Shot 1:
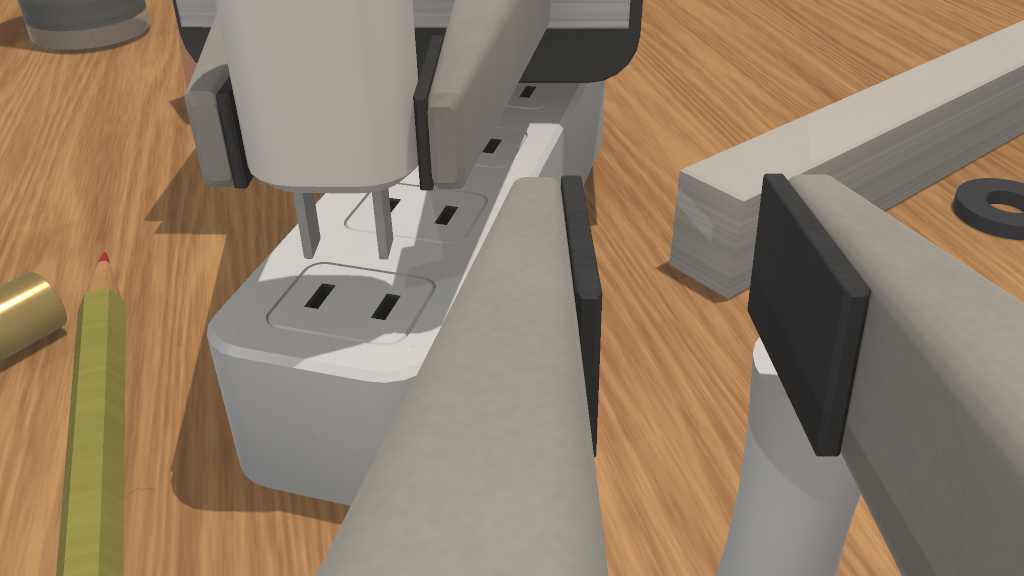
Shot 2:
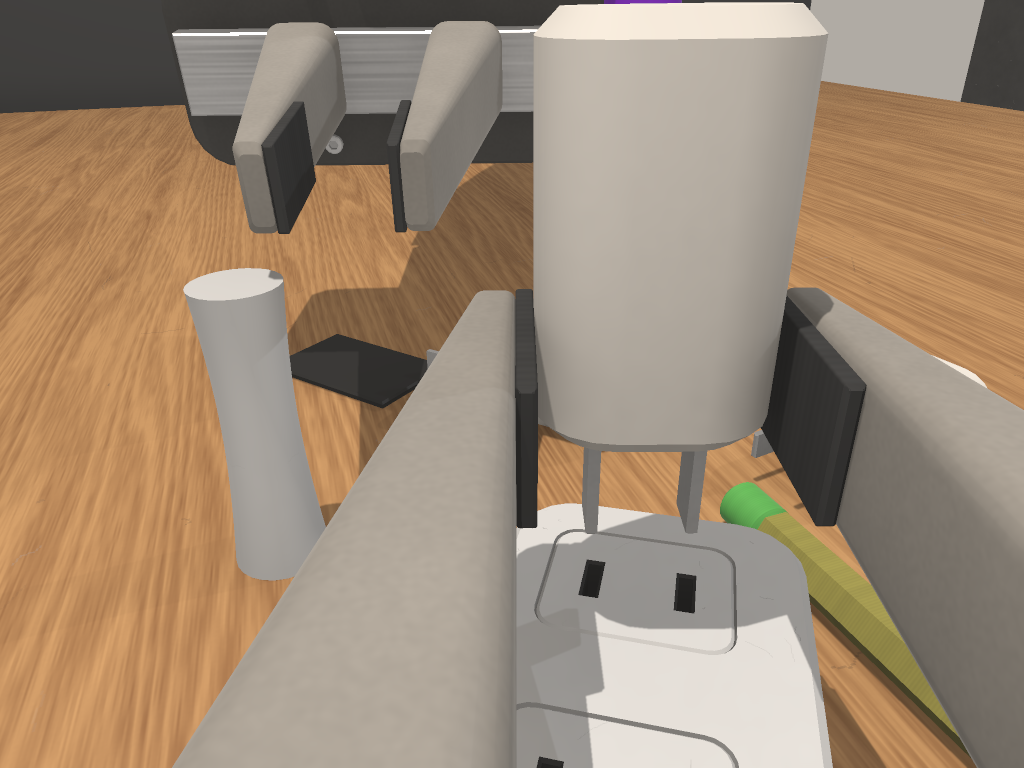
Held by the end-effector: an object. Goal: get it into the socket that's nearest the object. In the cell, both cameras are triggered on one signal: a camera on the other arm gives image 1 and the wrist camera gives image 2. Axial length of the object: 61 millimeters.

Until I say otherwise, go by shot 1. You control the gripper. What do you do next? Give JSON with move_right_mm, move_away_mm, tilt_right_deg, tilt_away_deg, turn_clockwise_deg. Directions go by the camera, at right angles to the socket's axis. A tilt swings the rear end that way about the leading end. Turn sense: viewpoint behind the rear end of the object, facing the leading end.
{"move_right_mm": -0.6, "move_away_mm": 0.4, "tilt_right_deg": 0, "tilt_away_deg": 0, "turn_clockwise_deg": 14}
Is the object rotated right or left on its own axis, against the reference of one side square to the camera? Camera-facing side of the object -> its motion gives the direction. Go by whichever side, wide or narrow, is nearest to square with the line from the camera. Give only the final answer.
left
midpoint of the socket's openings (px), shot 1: (352, 301)
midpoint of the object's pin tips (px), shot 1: (349, 250)
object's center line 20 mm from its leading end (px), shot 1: (335, 143)
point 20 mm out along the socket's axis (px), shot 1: (339, 203)
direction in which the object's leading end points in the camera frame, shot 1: [0.01, 0.82, 0.58]
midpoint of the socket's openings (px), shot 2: (638, 585)
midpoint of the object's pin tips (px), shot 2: (637, 520)
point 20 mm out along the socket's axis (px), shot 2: (648, 462)
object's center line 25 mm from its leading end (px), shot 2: (651, 346)
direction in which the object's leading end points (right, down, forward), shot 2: [0.01, 0.89, 0.46]
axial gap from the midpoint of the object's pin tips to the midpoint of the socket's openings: 10.9 mm
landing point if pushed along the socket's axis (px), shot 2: (632, 584)
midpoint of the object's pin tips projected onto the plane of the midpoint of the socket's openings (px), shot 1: (356, 301)
